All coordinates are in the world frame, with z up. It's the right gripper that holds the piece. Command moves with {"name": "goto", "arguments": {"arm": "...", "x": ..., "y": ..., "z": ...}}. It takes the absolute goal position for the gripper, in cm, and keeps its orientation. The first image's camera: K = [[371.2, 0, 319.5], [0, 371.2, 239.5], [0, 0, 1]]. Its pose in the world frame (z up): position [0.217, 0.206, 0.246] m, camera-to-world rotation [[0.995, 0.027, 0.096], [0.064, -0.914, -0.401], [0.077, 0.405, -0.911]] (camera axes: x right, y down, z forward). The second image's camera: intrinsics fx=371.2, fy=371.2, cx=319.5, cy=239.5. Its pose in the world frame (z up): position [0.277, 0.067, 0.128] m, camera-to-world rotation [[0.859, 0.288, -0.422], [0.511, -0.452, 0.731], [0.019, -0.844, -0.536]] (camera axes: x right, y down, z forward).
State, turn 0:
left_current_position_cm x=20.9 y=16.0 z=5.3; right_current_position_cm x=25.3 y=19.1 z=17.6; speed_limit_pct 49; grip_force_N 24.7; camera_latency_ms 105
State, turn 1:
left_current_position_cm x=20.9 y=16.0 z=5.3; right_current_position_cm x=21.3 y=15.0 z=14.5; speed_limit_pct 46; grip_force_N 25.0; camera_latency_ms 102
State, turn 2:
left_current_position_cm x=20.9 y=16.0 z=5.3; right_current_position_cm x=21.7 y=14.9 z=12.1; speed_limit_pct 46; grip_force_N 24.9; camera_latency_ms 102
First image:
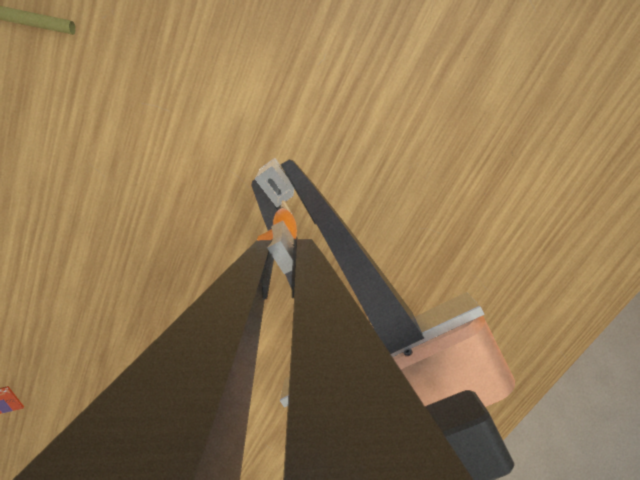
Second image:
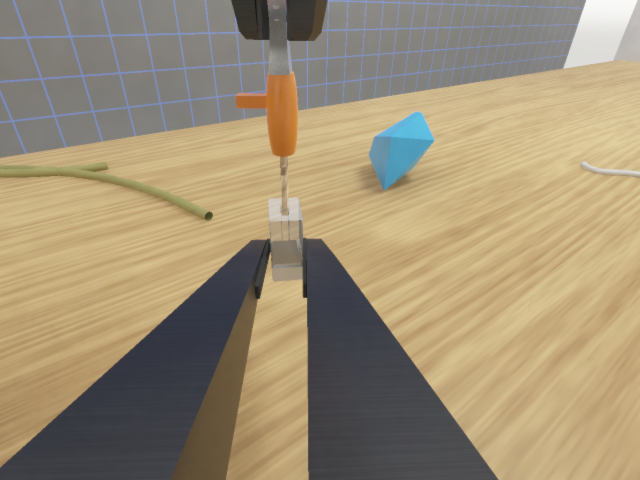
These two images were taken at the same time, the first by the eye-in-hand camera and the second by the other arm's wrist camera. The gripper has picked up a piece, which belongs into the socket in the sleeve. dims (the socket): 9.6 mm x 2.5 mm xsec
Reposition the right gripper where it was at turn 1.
{"name": "goto", "arguments": {"arm": "right", "x": 21.3, "y": 15.0, "z": 14.5}}
